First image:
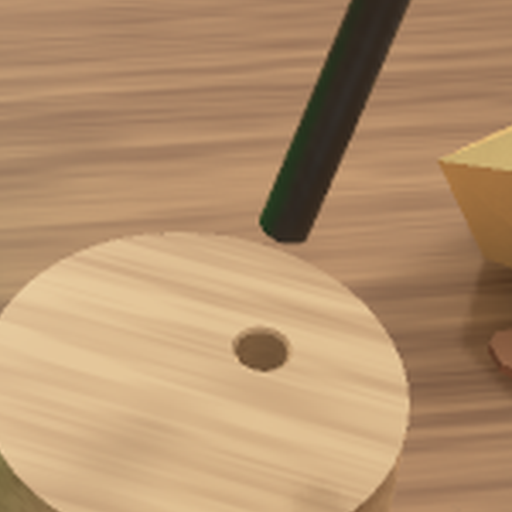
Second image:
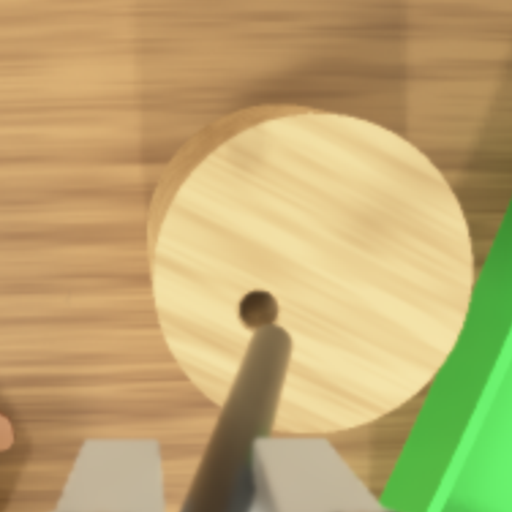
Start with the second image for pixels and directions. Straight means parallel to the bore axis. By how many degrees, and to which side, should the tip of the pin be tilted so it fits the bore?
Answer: 12° to the left
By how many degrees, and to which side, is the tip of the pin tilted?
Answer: 12° to the right
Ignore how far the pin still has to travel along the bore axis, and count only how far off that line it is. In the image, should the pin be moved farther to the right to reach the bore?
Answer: Yes
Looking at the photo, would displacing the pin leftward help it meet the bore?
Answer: No
